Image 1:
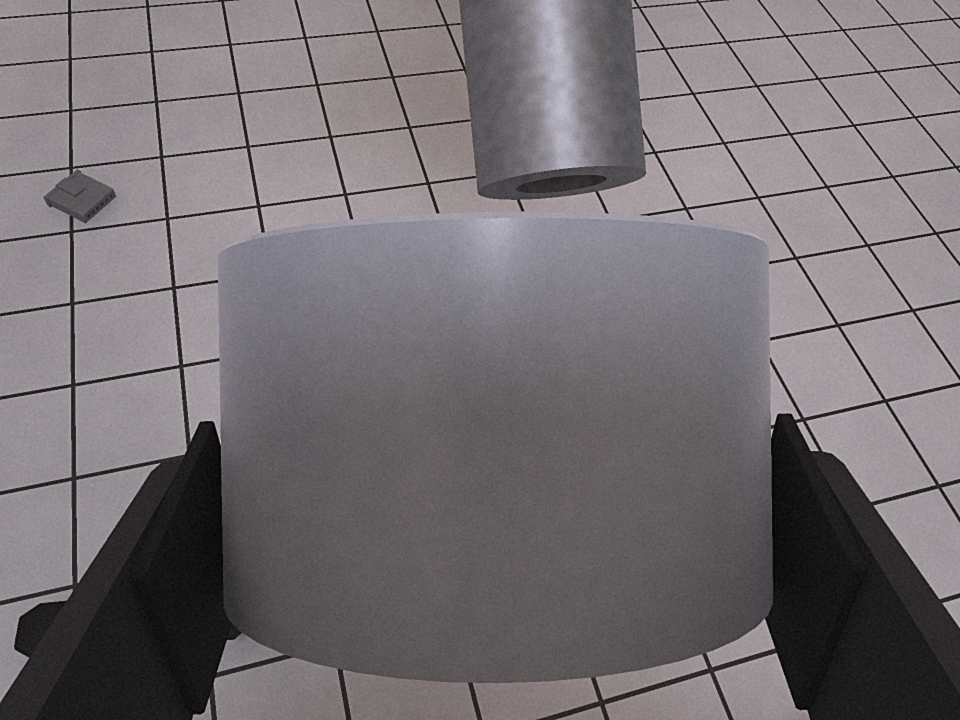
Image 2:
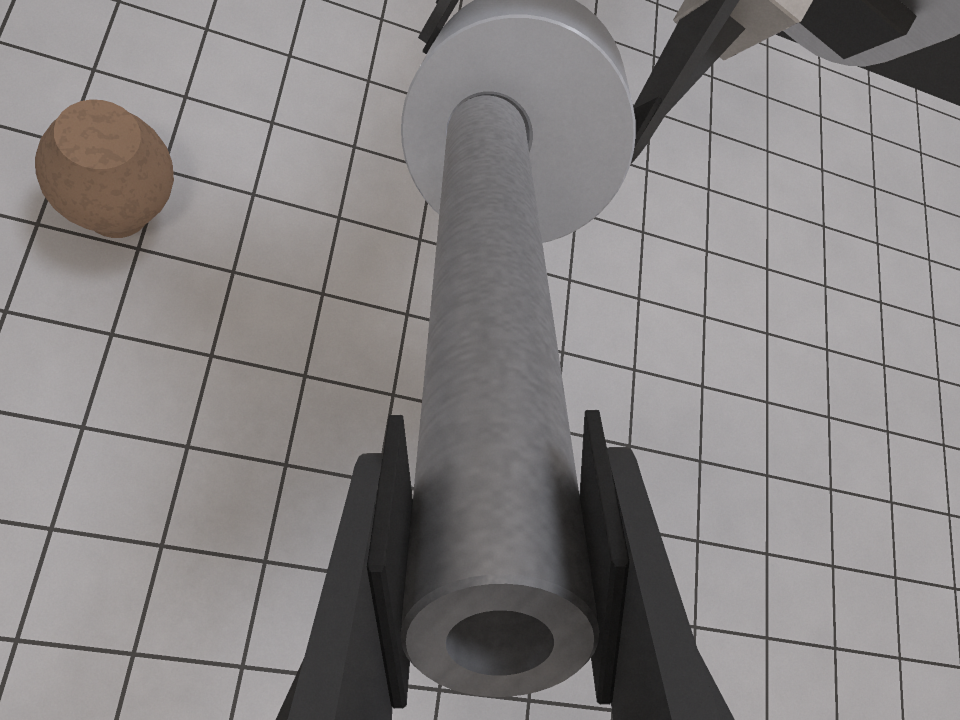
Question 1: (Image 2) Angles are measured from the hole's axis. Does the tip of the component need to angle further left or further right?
Further right

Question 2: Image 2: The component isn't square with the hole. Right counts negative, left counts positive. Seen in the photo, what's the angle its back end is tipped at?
-5°

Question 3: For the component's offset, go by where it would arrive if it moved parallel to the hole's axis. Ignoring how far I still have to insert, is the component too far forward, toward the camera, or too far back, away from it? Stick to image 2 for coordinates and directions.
It's too far forward.

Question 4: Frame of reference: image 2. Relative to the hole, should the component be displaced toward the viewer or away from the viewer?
Away from the viewer

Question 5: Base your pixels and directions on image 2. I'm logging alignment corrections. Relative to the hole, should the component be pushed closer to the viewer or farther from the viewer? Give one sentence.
It should be pushed farther from the viewer.
